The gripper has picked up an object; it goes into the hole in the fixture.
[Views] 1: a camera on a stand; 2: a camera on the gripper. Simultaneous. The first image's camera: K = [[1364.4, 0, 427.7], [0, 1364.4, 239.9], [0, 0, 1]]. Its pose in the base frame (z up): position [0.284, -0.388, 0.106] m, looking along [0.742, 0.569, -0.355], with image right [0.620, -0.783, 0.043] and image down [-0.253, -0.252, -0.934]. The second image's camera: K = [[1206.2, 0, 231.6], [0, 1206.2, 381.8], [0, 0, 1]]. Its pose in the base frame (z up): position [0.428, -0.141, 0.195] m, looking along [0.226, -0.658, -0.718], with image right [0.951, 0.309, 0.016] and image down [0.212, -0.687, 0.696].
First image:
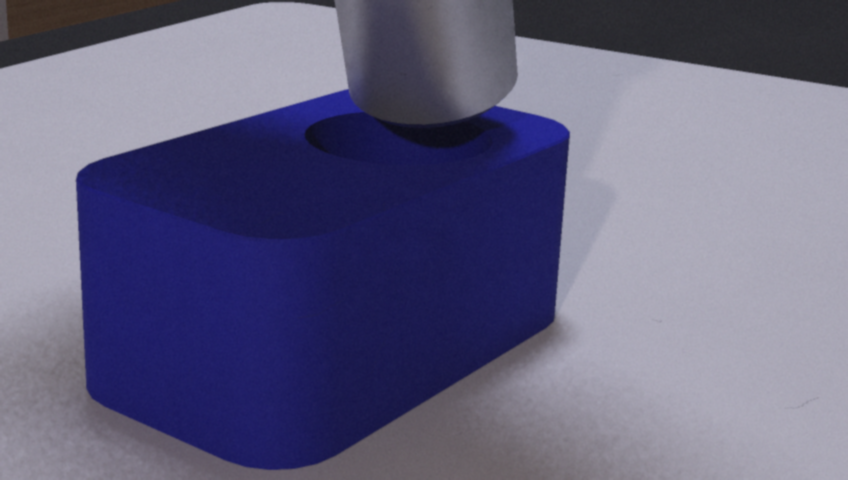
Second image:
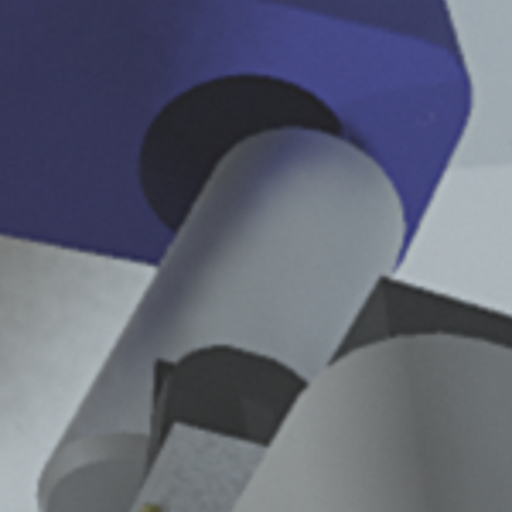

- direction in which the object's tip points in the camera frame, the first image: [0.10, 0.80, 0.59]
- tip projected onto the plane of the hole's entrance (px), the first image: (432, 125)
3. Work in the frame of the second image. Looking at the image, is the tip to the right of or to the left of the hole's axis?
right
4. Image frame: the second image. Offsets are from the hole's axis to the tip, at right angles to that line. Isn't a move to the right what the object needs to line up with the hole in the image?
No
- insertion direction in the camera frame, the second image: [-0.02, -0.70, 0.72]
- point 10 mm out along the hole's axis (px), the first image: (400, 81)
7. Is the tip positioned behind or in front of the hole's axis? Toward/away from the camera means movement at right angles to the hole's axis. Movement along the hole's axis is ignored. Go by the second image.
behind
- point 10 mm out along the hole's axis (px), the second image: (247, 208)
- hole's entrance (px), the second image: (245, 170)
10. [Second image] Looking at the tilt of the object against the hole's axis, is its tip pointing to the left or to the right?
right
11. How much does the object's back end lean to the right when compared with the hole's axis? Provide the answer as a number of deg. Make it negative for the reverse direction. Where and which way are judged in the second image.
-17
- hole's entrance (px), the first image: (398, 136)
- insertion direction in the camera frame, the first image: [-0.04, 0.93, 0.35]
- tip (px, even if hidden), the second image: (307, 211)
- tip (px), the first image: (434, 88)
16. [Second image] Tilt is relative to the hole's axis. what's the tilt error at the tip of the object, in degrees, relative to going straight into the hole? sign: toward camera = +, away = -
-4°
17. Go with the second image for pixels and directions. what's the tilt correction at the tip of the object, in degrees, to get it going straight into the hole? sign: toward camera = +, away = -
+4°
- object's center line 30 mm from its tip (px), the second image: (253, 330)
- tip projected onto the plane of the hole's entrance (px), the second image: (304, 185)
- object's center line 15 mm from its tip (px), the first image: (425, 14)
